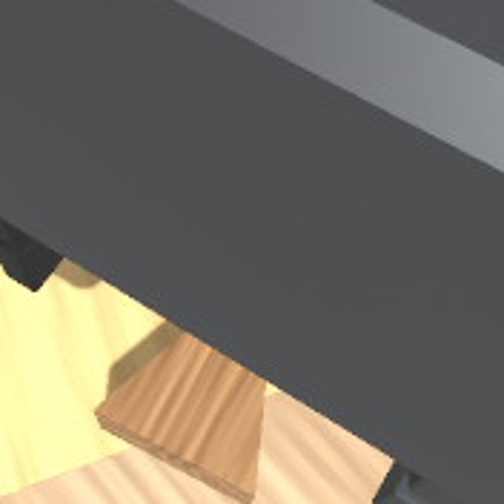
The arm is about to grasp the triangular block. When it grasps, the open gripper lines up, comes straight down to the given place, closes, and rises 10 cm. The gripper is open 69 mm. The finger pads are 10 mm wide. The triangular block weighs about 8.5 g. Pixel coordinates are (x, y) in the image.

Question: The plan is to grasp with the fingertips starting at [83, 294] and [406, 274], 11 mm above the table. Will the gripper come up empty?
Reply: No
